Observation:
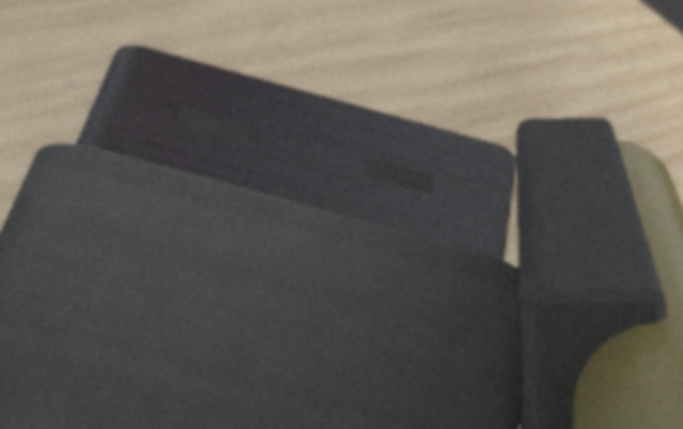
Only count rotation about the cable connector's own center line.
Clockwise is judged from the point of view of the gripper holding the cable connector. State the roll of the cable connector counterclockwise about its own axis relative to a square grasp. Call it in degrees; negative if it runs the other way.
-16

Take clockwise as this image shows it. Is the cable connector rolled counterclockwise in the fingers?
No

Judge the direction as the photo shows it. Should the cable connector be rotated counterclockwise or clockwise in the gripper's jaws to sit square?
Counterclockwise
